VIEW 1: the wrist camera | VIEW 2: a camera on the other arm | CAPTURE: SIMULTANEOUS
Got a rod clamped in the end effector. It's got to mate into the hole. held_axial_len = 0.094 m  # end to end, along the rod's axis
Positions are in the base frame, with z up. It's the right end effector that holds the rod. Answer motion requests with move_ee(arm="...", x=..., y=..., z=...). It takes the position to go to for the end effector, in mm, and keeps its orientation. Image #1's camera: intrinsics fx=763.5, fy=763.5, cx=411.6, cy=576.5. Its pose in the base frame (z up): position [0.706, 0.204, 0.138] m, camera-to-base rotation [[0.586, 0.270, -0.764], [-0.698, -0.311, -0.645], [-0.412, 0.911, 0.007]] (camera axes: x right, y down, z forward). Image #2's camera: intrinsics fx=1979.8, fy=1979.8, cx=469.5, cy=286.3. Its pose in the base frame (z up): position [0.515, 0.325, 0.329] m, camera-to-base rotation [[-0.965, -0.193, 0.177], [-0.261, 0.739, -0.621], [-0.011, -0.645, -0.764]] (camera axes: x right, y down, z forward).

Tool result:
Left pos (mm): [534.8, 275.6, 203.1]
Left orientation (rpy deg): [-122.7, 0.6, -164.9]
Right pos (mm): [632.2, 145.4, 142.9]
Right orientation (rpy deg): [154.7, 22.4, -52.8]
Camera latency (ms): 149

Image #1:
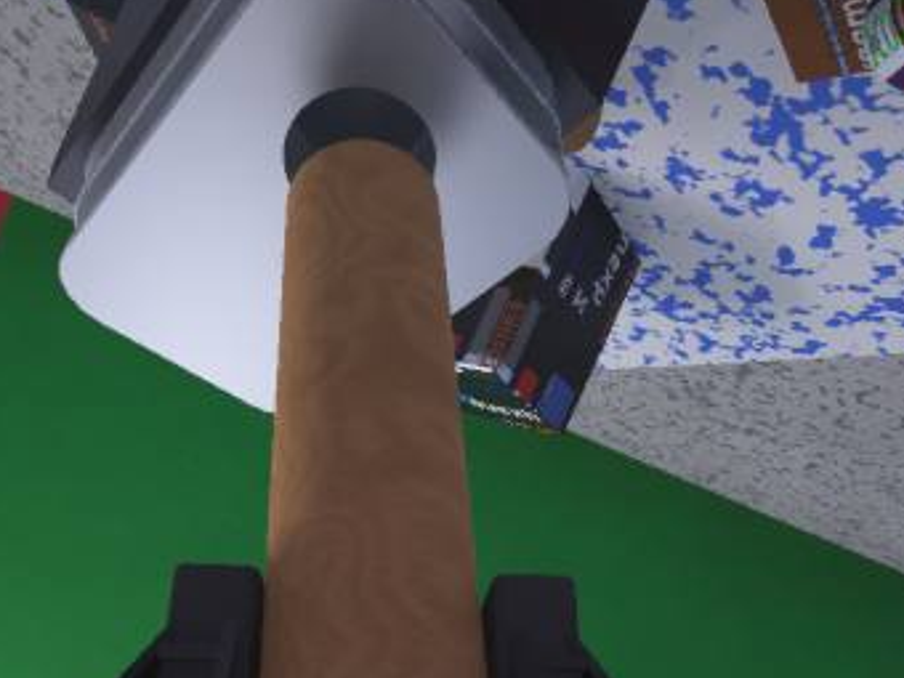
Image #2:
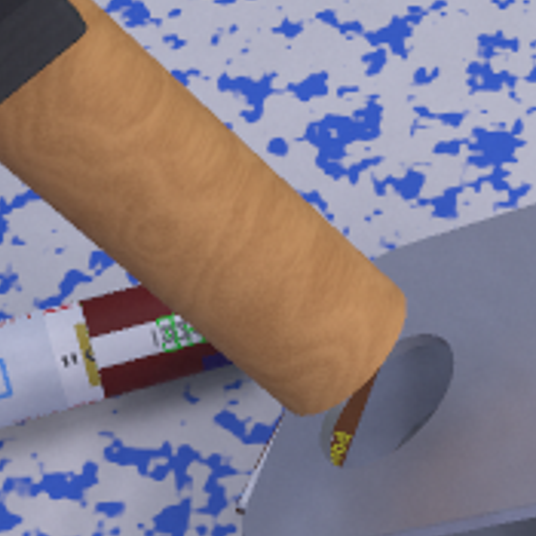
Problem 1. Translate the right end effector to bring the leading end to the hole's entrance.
move_ee(arm="right", x=625.3, y=146.5, z=133.4)

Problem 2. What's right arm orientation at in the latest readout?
[154.7, 22.4, -52.8]
